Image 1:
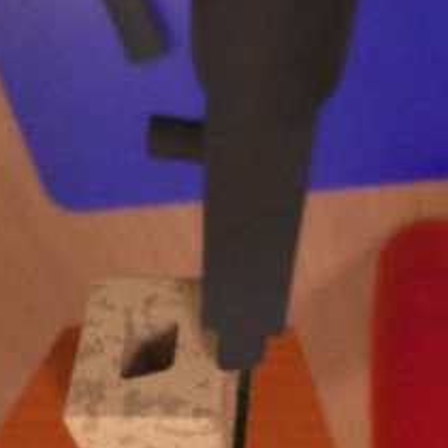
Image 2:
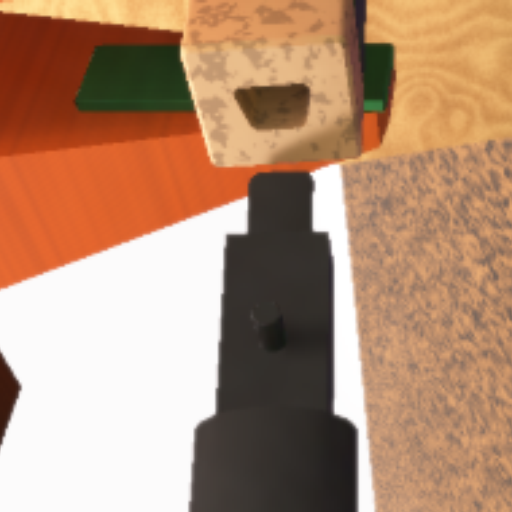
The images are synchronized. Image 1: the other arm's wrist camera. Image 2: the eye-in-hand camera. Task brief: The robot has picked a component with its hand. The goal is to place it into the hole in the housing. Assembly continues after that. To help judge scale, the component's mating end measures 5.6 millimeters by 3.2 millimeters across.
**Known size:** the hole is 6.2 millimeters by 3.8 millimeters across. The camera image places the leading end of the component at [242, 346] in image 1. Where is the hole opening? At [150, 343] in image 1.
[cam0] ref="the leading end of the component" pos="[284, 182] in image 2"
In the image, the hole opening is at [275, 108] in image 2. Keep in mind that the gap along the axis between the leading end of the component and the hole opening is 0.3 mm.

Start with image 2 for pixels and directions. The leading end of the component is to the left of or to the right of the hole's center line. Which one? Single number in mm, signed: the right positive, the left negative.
1

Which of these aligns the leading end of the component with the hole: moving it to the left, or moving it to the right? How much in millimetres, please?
1 mm left

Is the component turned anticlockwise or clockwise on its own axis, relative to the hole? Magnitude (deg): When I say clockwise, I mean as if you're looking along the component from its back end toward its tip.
2° clockwise

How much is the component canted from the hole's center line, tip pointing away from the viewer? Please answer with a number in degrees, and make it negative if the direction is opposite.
-8

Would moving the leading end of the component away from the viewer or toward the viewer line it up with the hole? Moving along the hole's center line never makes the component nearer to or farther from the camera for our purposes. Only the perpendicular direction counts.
Toward

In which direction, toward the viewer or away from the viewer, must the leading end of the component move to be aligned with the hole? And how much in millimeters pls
7 mm toward

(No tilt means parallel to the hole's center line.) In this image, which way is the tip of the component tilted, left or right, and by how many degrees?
Left, 2 degrees

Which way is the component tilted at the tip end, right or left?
Left
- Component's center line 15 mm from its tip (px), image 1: [257, 191]
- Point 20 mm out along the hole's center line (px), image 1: [77, 114]
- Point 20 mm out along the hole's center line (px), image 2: [258, 286]
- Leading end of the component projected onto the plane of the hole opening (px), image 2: [284, 180]
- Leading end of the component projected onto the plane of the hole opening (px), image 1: [243, 349]
